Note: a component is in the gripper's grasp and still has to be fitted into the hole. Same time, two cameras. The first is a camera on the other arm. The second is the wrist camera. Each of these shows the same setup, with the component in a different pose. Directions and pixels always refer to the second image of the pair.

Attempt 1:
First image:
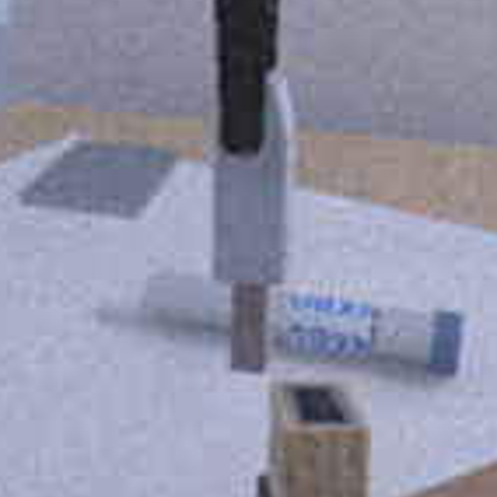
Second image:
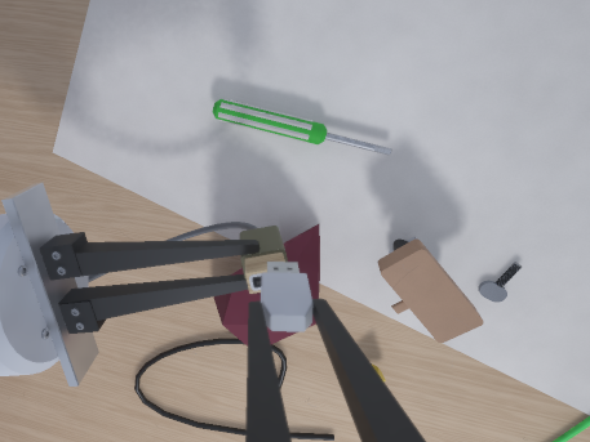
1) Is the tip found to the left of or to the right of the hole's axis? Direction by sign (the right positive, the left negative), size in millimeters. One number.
6.8
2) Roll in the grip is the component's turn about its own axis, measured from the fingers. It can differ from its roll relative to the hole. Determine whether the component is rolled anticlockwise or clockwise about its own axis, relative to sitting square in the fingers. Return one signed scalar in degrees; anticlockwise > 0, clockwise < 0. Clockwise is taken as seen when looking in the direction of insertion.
0.0
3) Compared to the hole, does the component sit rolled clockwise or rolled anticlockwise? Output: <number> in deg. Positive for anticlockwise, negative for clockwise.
-9.3
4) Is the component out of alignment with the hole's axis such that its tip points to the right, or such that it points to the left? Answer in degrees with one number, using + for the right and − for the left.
4.6
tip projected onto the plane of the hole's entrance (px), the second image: x=280, y=261
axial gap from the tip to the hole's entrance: 4.0 mm

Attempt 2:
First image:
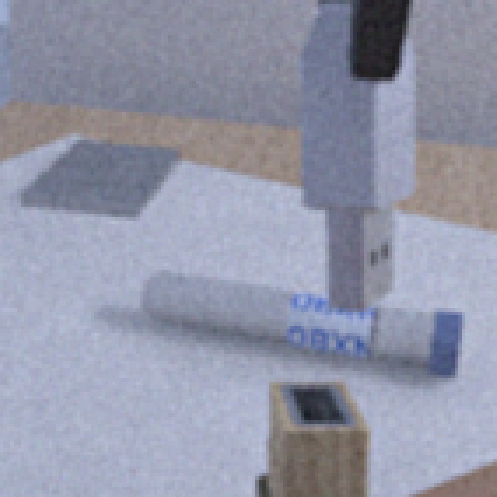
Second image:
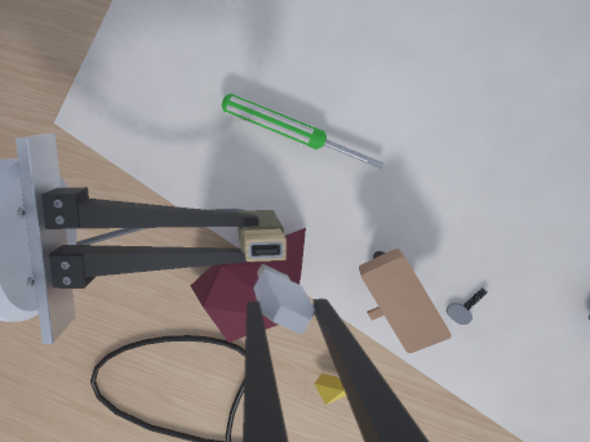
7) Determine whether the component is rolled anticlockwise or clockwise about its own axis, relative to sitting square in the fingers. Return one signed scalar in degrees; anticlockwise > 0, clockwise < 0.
-29.2
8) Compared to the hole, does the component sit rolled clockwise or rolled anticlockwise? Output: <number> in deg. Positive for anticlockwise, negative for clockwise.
-29.3
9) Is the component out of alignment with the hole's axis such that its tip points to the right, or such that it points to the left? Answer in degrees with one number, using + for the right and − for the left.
-1.9
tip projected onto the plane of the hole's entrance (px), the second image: x=268, y=261
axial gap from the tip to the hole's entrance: 12.7 mm

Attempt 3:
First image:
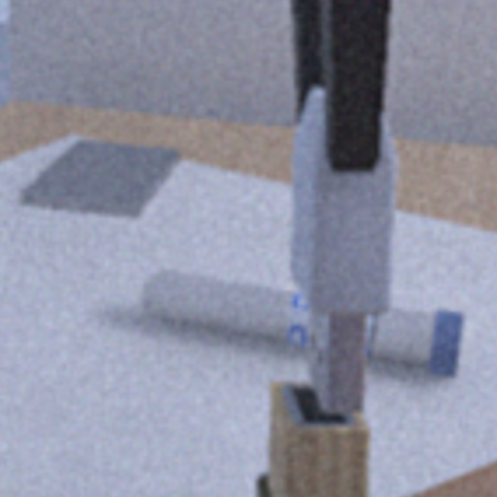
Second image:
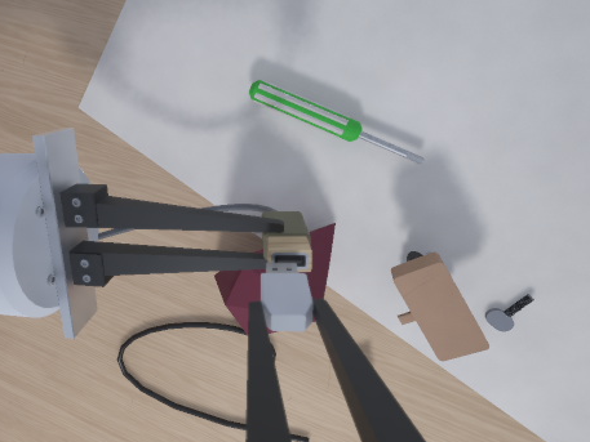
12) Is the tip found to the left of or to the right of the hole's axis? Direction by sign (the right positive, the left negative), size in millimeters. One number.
-3.9
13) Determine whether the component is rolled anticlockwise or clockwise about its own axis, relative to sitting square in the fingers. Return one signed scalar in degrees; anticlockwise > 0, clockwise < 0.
0.0
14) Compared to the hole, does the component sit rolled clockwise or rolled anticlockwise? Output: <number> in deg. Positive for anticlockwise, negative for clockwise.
0.0
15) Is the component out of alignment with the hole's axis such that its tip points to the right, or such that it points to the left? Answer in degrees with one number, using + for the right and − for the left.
1.0
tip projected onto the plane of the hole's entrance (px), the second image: x=280, y=264
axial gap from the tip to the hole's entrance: 2.5 mm

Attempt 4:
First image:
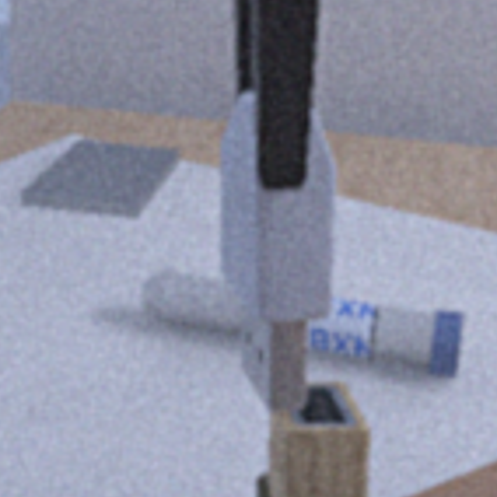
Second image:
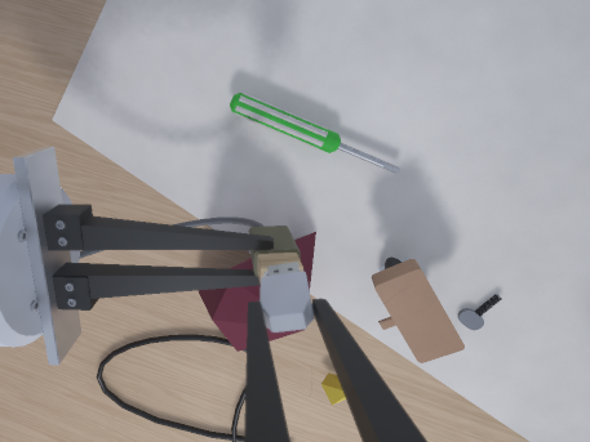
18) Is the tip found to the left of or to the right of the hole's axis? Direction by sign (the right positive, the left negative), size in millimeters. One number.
1.8
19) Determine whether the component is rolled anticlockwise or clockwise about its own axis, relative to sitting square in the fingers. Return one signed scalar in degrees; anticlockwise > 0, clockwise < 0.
10.4
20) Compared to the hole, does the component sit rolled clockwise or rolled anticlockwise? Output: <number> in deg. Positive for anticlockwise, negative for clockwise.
10.5
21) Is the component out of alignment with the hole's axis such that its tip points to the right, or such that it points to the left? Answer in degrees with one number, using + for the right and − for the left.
7.3
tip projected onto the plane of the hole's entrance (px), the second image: x=282, y=266
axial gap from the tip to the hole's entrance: 1.9 mm

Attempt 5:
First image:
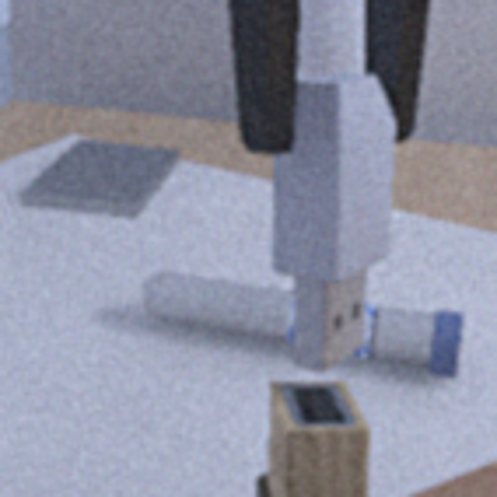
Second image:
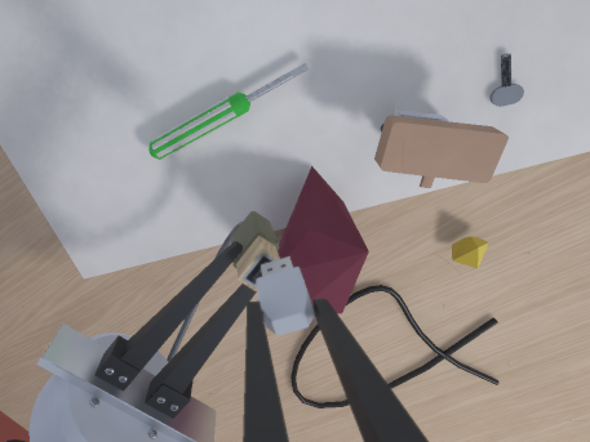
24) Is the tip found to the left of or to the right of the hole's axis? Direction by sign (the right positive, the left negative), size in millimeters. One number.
7.2
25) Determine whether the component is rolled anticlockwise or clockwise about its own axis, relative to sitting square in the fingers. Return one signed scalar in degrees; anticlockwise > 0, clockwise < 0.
16.9
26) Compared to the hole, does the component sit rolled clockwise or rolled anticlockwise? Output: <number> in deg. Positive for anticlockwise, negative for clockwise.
-35.3
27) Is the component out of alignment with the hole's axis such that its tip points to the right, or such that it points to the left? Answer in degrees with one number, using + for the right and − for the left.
2.4
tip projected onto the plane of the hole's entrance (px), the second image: x=275, y=260
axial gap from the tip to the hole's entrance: 3.8 mm
